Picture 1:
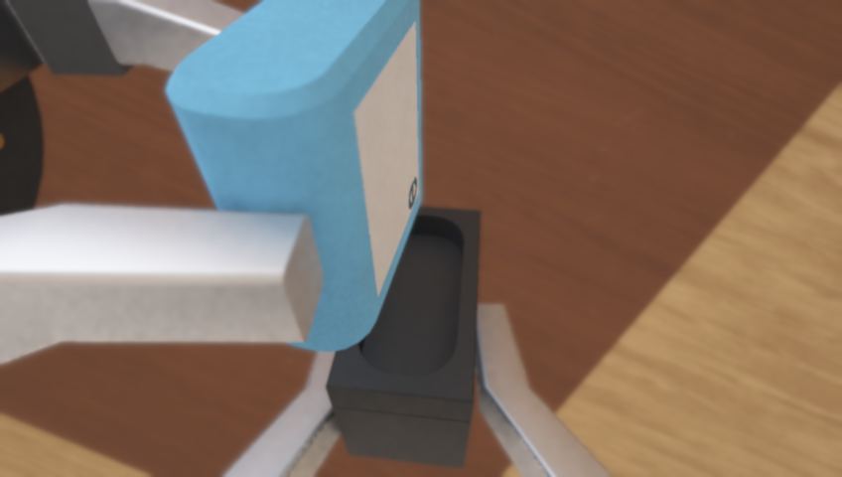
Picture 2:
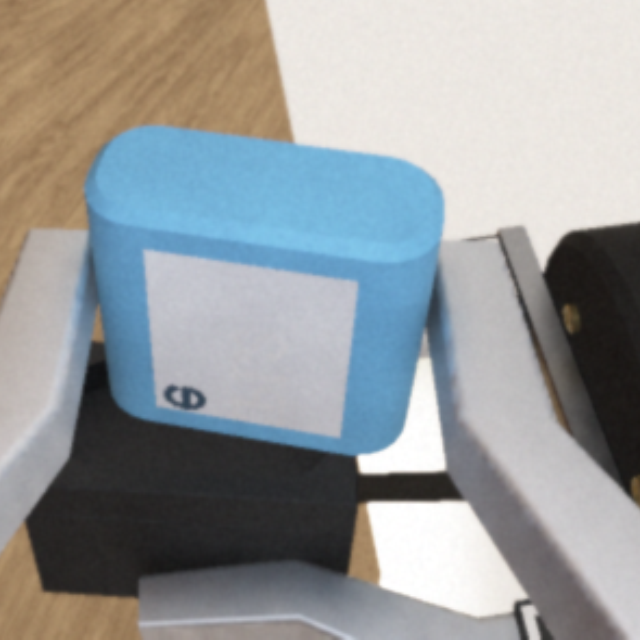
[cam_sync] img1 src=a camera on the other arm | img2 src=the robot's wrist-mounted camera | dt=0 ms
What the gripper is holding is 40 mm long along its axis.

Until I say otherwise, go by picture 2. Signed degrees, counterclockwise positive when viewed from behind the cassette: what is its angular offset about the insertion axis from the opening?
-7.3
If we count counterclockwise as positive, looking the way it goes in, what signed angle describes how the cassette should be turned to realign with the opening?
7.3°
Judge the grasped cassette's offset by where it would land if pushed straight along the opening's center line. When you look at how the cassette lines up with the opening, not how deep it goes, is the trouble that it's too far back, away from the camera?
No
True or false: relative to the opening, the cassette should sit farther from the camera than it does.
True
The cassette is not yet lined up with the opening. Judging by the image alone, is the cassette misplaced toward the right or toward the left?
Toward the right
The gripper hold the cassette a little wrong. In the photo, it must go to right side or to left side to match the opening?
Left side
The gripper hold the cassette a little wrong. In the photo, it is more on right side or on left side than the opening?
Right side
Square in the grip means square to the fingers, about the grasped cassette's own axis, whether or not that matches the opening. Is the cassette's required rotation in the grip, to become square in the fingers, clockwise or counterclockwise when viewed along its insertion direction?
Counterclockwise
